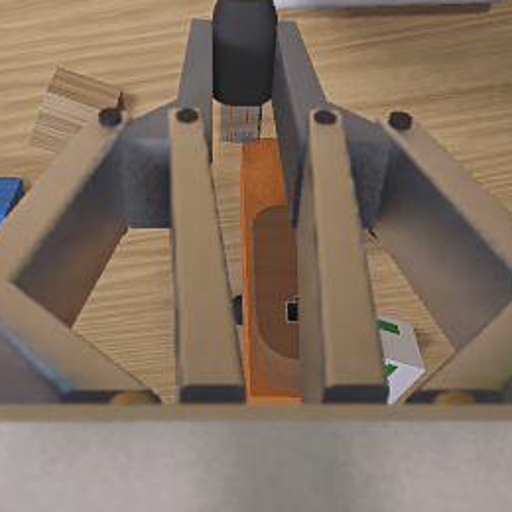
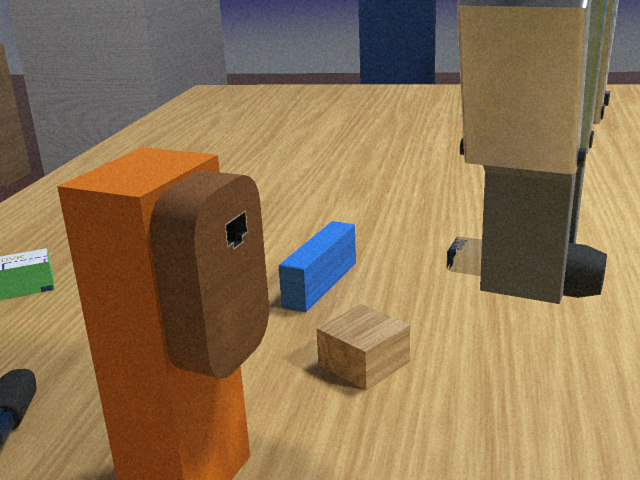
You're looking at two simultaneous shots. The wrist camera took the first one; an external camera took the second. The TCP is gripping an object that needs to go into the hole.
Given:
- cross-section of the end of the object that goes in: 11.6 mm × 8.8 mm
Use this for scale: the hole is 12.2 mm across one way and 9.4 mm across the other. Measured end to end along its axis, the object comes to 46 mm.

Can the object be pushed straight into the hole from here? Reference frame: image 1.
No. Move the object 25 mm to the right and 6 mm toward the viewer. Then guide it straight in.
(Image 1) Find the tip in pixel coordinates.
(239,135)
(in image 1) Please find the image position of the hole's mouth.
(305,312)
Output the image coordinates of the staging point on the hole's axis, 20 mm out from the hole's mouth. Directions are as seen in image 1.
(311,270)
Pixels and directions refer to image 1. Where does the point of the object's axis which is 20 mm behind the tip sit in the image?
(242,78)
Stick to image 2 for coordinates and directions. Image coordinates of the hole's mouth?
(236,228)
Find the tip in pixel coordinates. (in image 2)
(451,252)
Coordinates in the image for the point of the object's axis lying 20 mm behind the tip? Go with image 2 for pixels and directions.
(514,261)
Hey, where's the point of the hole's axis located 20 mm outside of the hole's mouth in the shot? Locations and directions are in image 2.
(291,236)
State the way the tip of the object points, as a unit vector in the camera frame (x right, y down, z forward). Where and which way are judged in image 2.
[-0.91, -0.13, 0.40]
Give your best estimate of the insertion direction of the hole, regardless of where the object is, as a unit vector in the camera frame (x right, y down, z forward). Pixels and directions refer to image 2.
[-0.91, -0.13, 0.40]
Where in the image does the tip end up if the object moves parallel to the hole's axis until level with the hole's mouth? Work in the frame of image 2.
(274,227)
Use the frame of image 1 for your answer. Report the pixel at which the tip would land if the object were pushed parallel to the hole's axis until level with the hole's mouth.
(231,286)
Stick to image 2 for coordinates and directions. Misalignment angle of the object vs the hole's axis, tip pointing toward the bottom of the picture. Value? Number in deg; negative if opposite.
0
